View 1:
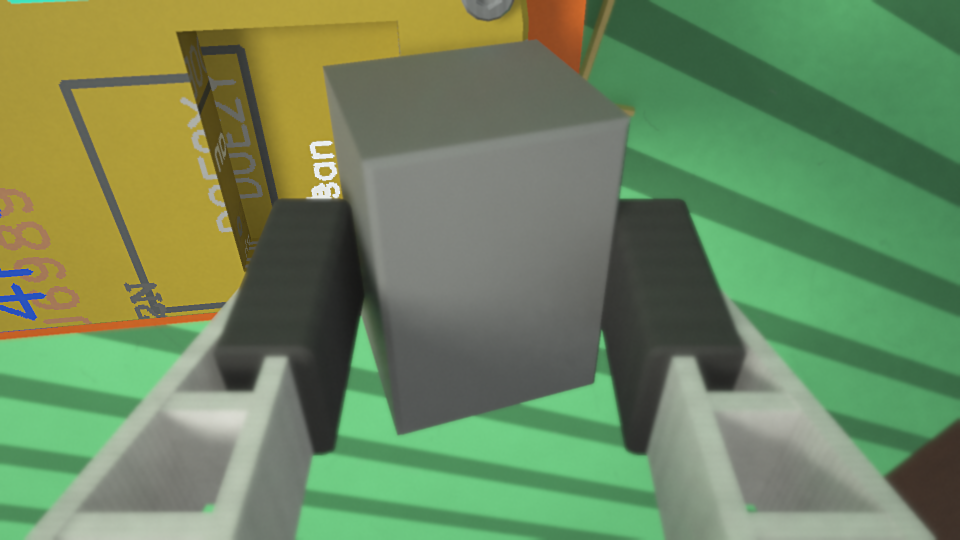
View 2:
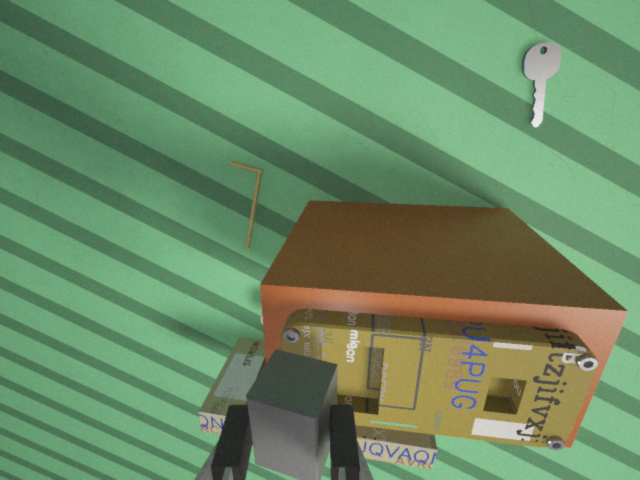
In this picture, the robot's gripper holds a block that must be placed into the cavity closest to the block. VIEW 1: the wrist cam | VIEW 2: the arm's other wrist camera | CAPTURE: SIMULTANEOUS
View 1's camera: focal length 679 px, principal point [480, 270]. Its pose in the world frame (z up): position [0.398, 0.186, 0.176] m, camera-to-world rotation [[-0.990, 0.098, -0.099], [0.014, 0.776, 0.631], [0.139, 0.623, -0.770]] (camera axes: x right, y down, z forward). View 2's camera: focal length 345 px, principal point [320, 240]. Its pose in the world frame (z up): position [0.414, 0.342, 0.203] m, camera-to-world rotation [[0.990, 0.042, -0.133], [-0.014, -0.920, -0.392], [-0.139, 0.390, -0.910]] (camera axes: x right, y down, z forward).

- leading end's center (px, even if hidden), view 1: [439, 185]
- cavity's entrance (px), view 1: [312, 160]
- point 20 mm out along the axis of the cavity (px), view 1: [303, 248]
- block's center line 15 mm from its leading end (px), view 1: [475, 249]
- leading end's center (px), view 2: [307, 389]
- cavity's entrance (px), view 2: [349, 379]
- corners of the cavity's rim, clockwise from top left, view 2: [318, 342], [384, 348], [378, 415], [319, 408]
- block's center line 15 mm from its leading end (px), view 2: [293, 420]
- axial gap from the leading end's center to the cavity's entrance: 7.8 mm
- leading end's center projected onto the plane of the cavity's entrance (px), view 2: [310, 374]
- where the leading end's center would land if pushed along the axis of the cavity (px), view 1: [434, 156]
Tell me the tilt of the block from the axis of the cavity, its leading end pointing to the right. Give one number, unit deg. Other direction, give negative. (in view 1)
-11
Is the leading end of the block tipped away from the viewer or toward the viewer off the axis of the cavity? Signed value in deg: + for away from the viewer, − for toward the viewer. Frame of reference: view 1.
+2
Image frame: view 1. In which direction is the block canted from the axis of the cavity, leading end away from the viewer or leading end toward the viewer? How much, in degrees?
2° away
